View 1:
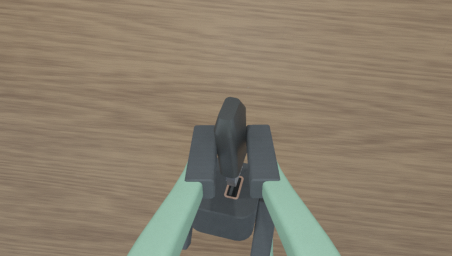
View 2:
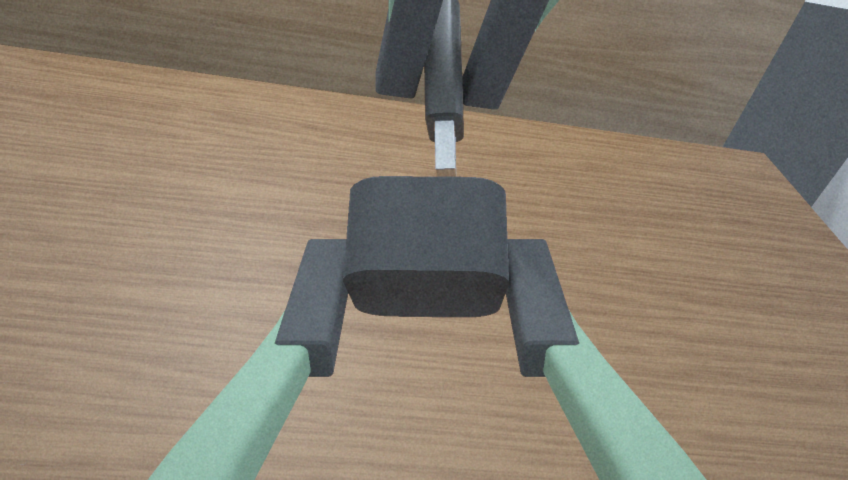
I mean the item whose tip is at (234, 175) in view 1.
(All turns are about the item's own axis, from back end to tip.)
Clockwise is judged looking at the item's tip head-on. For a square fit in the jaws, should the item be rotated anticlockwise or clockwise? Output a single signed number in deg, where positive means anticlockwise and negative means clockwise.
-18
